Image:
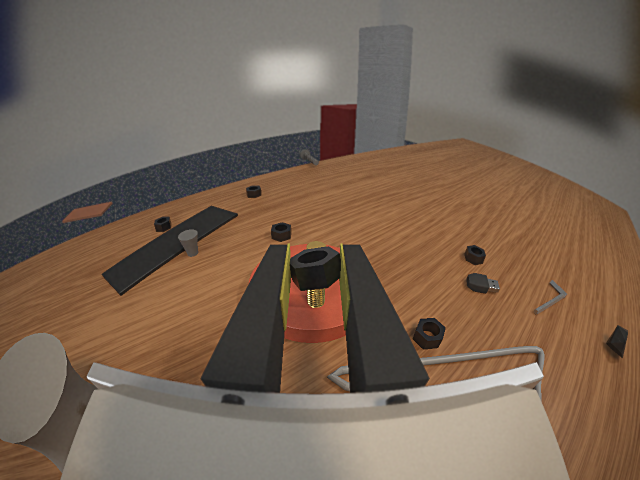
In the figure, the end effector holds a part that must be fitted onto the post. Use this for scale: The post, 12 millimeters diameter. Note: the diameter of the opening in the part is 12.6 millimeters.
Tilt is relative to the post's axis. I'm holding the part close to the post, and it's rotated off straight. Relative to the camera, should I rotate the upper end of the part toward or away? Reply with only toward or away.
toward
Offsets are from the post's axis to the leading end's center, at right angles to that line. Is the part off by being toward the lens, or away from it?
Toward the lens, 42.6 mm.
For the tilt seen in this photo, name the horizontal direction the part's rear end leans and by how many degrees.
Left, 12°
